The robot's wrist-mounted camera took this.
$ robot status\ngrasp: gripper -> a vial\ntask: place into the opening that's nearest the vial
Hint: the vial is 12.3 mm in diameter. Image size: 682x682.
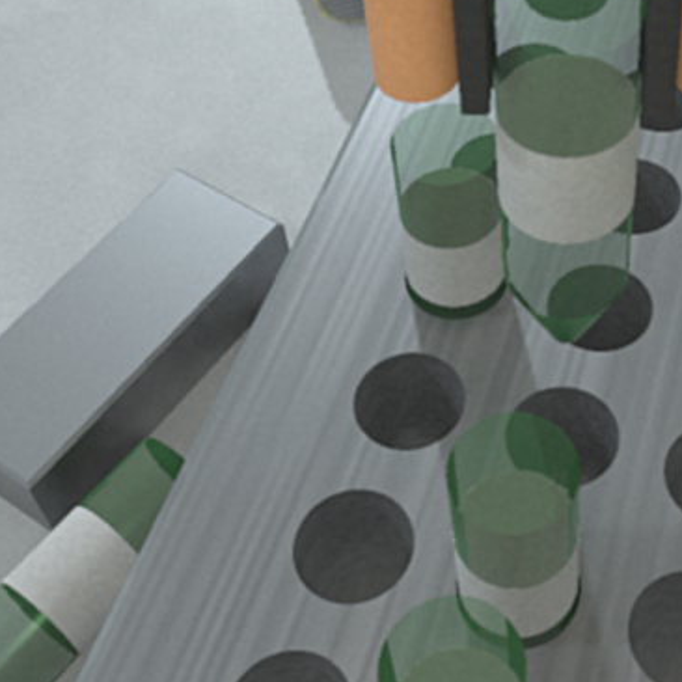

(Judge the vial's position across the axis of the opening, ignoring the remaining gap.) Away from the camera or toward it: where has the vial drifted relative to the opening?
Away from it
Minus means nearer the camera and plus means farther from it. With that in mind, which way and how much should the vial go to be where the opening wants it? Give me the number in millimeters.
-1.0 mm
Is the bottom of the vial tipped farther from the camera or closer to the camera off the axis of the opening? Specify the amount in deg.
0 deg
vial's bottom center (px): [565, 331]
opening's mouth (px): [562, 436]
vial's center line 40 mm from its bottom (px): [567, 51]
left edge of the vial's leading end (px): [550, 331]
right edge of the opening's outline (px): [619, 436]
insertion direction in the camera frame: [0.01, 0.68, 0.73]
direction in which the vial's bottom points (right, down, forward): [0.01, 0.68, 0.73]
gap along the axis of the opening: 19.5 mm
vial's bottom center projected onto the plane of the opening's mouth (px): [564, 428]
